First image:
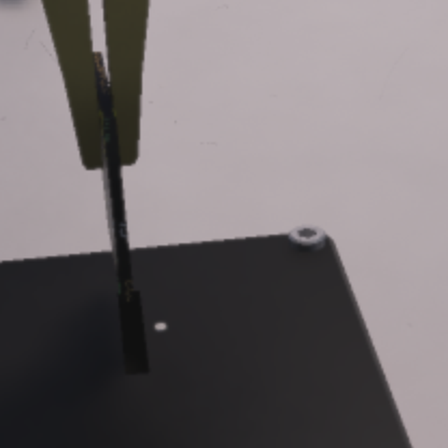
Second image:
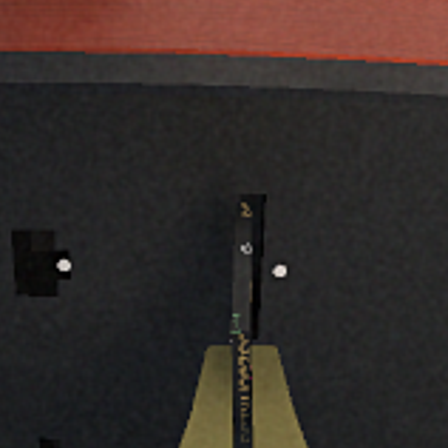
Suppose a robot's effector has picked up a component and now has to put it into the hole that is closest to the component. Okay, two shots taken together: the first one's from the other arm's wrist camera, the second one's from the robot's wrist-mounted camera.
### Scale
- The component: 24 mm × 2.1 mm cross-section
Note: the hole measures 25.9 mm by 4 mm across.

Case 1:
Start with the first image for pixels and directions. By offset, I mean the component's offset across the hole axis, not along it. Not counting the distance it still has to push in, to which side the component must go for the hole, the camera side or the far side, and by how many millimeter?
To the camera side, 5 mm.
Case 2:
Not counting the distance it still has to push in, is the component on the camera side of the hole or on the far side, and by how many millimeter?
On the far side, 5 mm.
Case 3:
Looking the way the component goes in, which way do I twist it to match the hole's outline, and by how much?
Clockwise, 3°
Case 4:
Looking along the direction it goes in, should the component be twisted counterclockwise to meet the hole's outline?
No.
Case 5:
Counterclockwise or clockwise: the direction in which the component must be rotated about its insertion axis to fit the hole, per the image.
clockwise
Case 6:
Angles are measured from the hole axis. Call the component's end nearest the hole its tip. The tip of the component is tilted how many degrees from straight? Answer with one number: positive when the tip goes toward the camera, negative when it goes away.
-2°
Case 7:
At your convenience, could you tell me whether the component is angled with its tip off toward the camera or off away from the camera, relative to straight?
Away
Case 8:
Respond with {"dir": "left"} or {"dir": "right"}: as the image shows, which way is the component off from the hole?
{"dir": "left"}
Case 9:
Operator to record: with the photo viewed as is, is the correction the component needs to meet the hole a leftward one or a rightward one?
Rightward
